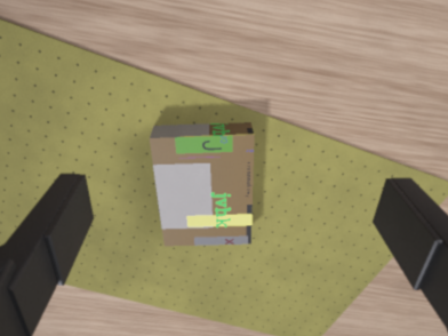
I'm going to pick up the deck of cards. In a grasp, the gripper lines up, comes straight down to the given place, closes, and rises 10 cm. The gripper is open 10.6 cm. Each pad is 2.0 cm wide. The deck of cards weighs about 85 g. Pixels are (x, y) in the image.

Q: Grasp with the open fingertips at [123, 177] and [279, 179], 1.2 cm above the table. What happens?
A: It's held firmly, and lifts cleanly.
